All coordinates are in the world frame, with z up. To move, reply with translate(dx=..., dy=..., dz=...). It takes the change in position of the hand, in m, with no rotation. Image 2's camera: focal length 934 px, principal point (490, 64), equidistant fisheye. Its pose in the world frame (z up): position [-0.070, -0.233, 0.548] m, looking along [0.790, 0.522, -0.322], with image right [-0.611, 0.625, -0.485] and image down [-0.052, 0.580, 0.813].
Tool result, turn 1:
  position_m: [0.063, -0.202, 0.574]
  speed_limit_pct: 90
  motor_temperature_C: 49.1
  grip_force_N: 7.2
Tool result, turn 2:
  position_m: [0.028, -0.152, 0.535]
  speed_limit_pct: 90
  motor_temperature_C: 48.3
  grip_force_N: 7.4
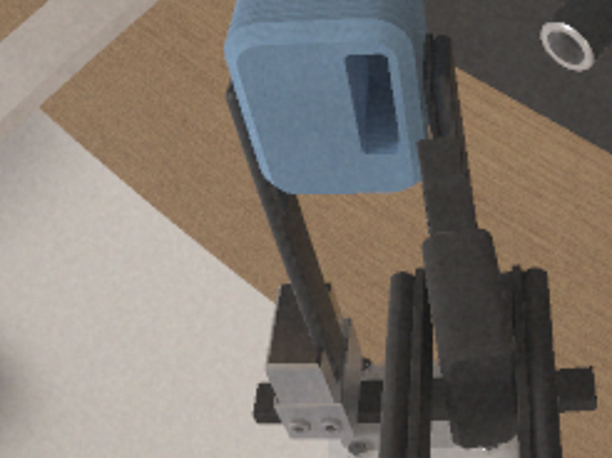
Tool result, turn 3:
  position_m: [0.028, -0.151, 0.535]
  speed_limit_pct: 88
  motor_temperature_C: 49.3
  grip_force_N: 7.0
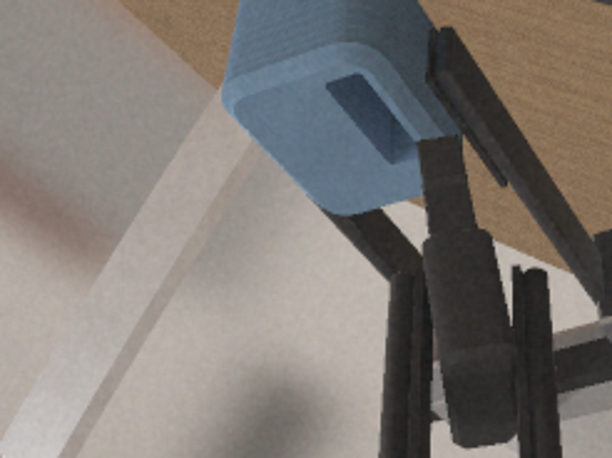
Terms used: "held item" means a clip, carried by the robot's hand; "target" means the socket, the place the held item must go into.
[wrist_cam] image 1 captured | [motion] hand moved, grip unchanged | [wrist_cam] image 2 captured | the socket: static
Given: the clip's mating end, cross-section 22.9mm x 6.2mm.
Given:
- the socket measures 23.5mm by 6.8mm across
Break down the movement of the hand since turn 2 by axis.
[0.000, 0.001, 0.000]
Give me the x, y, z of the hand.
[0.028, -0.151, 0.535]
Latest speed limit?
88%
